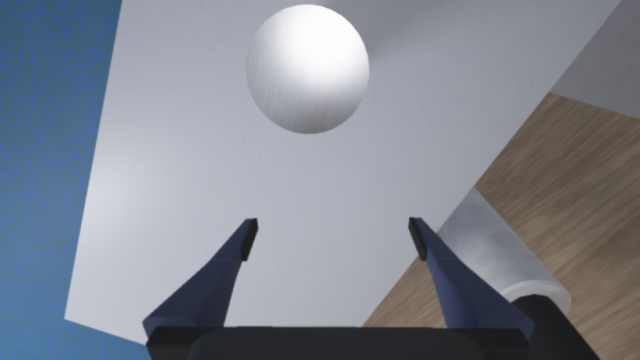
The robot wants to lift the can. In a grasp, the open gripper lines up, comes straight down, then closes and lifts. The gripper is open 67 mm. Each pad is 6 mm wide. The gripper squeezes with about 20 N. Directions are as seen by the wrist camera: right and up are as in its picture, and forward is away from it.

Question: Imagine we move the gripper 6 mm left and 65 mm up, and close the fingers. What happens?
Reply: It's held firmly, and lifts cleanly.

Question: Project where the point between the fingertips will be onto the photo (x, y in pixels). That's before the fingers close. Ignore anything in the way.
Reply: (318, 78)

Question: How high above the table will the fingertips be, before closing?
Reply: 129 mm
